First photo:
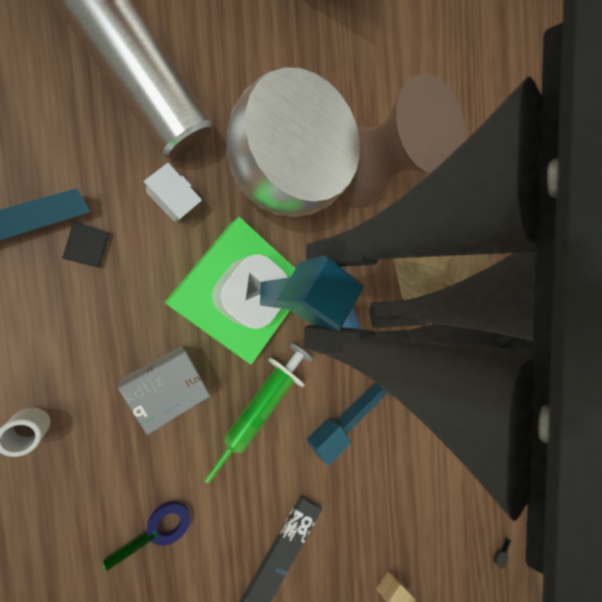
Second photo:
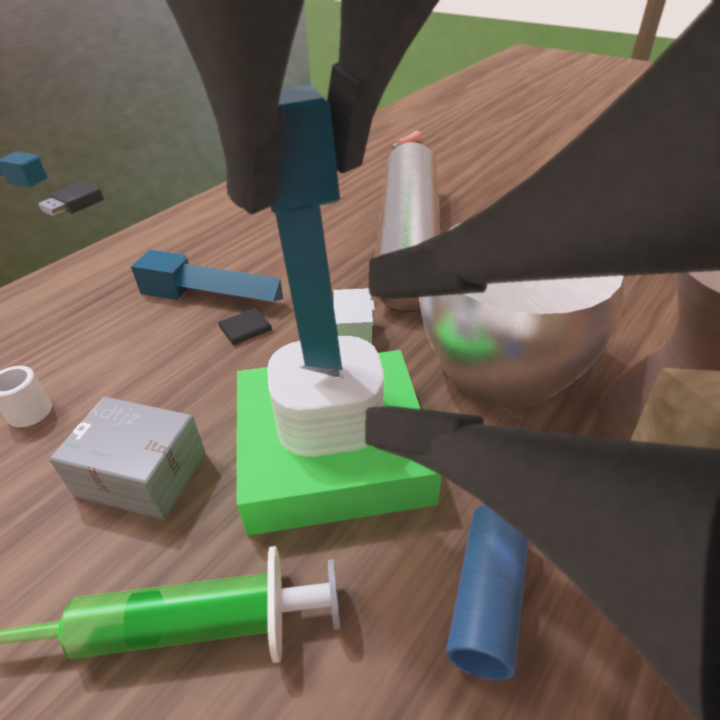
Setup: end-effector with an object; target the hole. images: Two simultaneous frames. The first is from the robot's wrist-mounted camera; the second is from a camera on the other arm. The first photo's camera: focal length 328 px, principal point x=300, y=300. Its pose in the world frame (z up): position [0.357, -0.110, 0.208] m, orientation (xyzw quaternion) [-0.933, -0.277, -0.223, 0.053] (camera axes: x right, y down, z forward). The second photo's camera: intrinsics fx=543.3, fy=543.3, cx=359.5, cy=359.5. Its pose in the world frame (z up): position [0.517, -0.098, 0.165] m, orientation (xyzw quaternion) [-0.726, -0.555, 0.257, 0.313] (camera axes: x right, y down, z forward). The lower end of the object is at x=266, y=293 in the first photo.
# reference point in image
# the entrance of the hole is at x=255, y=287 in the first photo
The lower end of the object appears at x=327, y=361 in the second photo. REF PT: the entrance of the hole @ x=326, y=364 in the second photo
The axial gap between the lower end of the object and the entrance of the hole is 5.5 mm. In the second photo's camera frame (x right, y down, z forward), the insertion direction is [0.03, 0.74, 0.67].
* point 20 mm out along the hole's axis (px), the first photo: x=270, y=287
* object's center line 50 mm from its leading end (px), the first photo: x=307, y=293
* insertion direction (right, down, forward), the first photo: [-0.45, -0.02, 0.89]
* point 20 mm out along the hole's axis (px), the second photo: x=321, y=309
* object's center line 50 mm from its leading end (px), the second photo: x=299, y=188
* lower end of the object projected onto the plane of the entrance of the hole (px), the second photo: x=328, y=375
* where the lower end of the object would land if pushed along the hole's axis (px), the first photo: x=262, y=293
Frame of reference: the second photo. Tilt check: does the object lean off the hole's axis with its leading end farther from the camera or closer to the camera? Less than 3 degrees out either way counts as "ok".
closer
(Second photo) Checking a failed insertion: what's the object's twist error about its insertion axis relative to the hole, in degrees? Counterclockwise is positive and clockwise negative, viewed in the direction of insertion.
5°
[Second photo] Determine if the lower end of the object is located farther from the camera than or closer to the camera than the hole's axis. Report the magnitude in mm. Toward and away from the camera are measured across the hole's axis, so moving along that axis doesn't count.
closer, 4.8 mm
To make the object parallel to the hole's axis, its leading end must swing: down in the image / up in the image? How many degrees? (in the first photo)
0 degrees
